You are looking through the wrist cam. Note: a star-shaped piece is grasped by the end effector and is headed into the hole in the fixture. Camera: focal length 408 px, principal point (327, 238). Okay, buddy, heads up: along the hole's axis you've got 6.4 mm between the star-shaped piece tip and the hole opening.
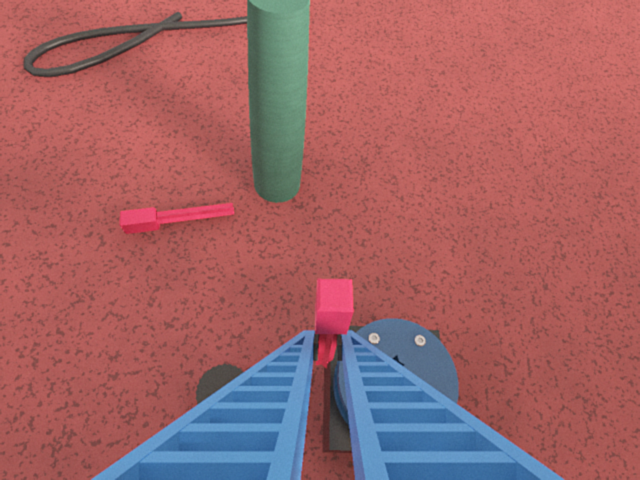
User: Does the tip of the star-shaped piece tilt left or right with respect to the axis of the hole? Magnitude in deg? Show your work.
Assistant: Tip at (323, 359)
50 mm back along its center line: (330, 319)
If it were straight, that would be at (337, 326)
The difference has a component of 7.3 px left
At about 2.81 px/mm, that's 7.3 / 2.81 = 2.6 mm
Its rear end leans asin(2.6 / 50) = 3° that way, so its tip points right
So: right, 3 degrees
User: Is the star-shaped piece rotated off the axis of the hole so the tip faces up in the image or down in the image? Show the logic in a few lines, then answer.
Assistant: Tip at (323, 359)
50 mm back along its center line: (330, 319)
If it were straight, that would be at (337, 326)
The difference has a component of 6.6 px up in the image
At about 2.75 px/mm, that's 6.6 / 2.75 = 2.4 mm
Its rear end leans asin(2.4 / 50) = 3° that way, so its tip points down in the image
So: down
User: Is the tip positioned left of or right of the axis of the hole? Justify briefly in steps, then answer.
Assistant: Tip at (323, 359), hole at (394, 364)
Gap along the axis ≈ 6.4 mm
Pushed straight in, it lands at (321, 362)
Its miss has a component of 72.8 px left
Scale that way ≈ 2.08 px/mm
Offset = 72.8 / 2.08 = 35.0 mm
So: left
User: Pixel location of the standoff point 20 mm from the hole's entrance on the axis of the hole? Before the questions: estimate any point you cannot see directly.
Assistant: (406, 354)
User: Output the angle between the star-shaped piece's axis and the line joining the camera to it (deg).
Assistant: 16 degrees
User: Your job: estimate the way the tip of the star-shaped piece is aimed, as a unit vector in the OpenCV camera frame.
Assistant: [-0.06, 0.53, 0.84]
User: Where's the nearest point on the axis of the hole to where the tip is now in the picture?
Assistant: (398, 361)
